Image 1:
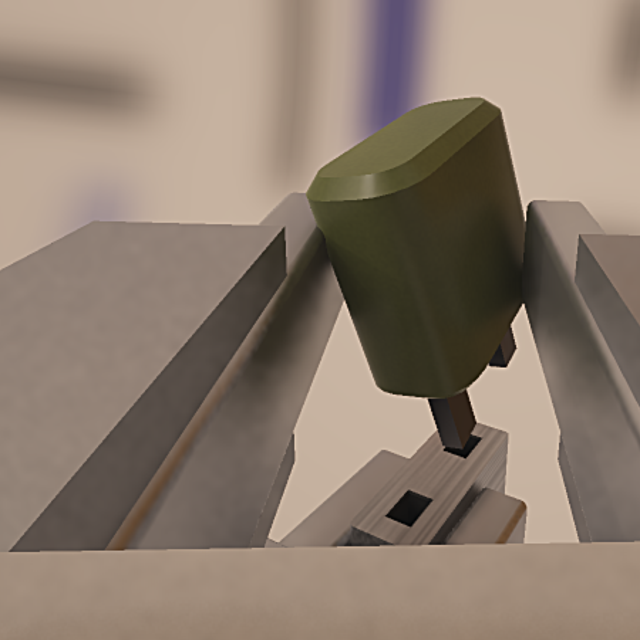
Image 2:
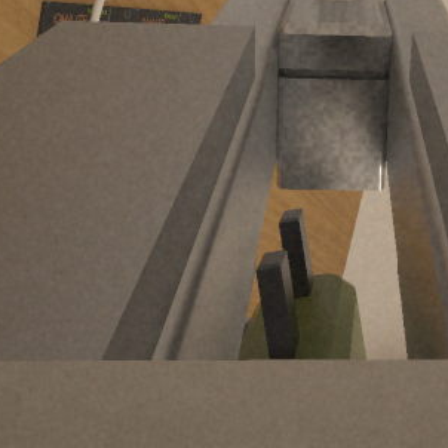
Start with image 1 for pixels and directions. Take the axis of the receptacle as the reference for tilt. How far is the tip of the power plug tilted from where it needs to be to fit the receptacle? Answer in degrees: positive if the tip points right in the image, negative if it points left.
+16°

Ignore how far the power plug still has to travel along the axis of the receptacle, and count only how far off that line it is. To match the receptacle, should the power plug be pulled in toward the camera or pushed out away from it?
Pushed out

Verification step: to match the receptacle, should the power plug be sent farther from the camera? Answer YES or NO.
YES

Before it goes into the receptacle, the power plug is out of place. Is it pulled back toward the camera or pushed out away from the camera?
Pulled back

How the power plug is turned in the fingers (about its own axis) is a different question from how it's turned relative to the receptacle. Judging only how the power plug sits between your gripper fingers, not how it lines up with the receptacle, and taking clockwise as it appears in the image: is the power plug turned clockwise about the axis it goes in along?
Yes

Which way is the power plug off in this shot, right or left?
It's off to the right.

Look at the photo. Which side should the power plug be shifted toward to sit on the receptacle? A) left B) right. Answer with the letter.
A

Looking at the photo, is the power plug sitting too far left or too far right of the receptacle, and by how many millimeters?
Too far right, 8.5 mm

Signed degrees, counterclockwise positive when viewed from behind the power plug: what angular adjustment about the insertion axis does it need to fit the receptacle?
-2

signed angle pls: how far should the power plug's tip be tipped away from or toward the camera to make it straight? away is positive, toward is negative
-7°

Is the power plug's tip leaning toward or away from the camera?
It's leaning away from the camera.
